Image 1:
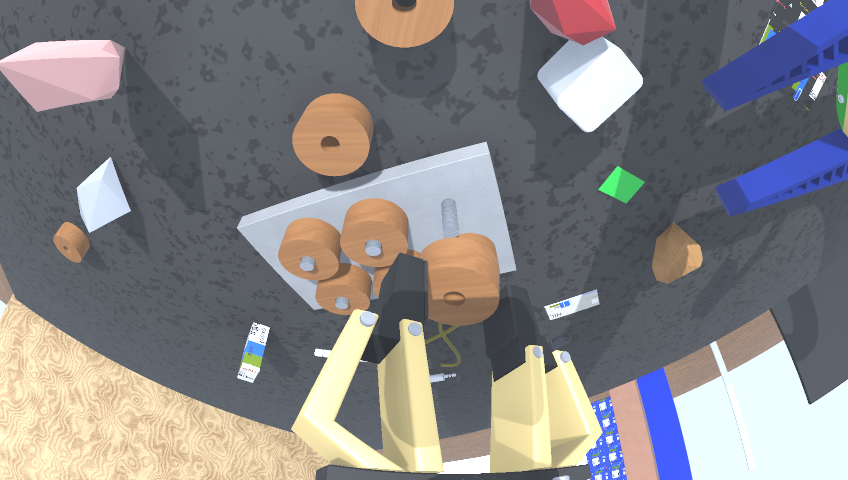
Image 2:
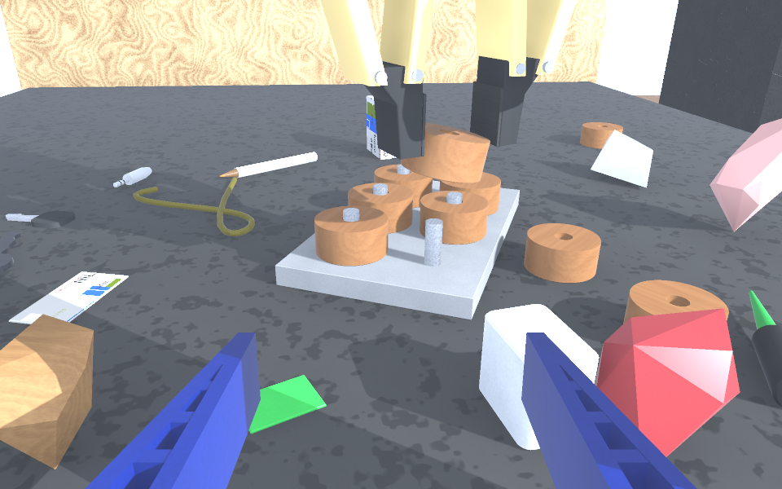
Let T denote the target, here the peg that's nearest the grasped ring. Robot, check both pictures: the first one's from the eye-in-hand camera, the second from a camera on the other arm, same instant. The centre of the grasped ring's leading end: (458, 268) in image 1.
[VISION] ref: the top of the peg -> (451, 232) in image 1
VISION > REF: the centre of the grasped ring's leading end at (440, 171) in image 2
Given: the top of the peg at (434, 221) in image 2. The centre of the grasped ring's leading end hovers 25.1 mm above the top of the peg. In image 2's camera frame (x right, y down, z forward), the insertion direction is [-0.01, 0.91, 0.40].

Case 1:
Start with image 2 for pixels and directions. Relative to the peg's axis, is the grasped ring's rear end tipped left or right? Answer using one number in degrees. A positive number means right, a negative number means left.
10
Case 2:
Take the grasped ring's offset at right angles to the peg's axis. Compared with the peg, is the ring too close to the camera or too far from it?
Too close
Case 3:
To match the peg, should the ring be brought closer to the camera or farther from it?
Farther
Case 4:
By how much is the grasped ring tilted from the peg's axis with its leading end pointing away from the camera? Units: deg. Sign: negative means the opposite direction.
-4
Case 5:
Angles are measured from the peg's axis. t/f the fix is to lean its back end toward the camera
true
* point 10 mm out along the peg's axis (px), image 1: (452, 248)
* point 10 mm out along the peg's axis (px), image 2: (435, 201)
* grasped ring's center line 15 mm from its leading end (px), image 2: (448, 137)
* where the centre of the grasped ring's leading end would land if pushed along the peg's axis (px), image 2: (438, 223)
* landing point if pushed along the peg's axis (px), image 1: (454, 228)
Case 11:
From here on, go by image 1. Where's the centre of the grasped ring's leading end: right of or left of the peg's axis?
right
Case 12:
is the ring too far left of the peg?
no
